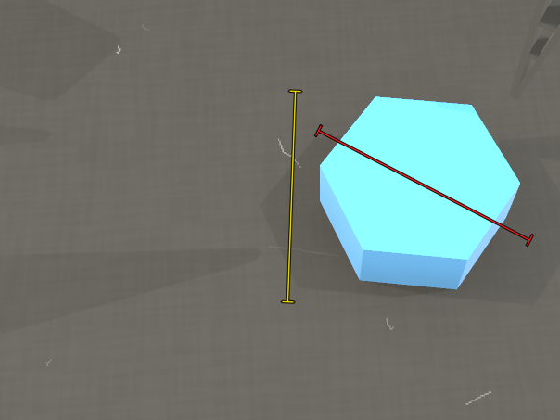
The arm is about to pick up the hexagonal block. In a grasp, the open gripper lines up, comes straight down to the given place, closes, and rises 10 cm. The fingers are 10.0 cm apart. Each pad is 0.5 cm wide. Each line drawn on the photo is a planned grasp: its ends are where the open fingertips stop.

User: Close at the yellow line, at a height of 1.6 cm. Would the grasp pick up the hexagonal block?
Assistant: No.
